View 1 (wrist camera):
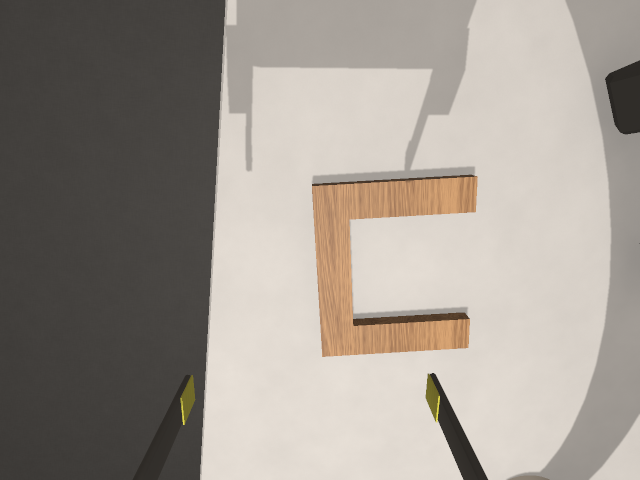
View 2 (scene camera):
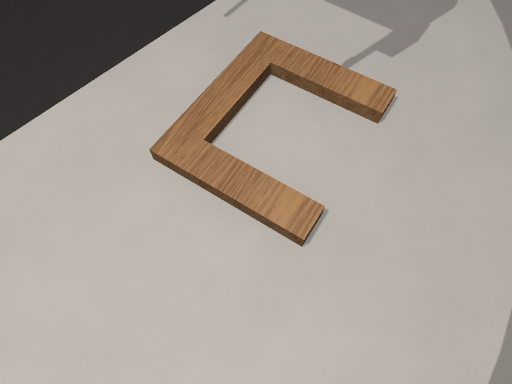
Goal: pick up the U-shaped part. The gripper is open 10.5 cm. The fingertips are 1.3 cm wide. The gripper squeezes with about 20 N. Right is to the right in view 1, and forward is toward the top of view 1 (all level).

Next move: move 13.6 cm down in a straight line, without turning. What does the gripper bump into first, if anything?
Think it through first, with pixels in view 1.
Path of the gripper's tip: (311, 386) to (311, 276)
Height above the table: 16.6 cm to 3.0 cm
Nothing is in the way.
Answer: Nothing
